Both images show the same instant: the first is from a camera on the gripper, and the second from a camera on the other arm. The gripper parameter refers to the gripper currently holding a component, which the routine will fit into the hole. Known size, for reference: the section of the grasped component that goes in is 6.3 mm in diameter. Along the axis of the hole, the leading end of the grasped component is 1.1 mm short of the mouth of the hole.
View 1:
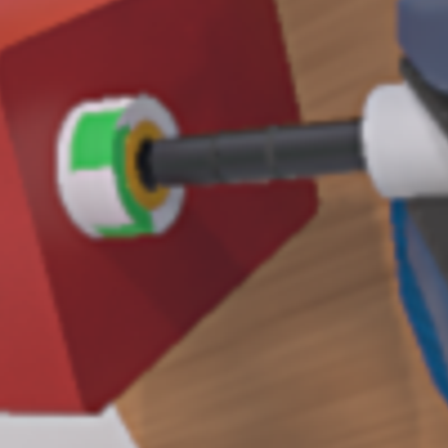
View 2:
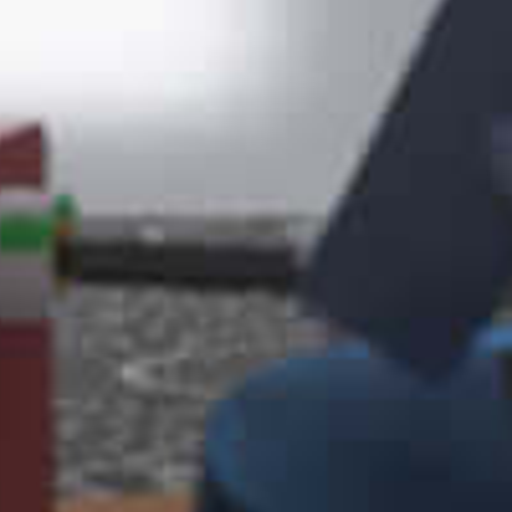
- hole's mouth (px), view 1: (149, 164)
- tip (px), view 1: (158, 163)
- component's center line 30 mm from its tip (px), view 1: (386, 142)
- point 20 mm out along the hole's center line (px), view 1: (295, 151)
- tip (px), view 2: (71, 260)
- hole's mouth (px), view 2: (62, 258)
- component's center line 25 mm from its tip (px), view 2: (264, 269)
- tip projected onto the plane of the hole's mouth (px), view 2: (62, 259)
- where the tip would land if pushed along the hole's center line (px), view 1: (150, 163)
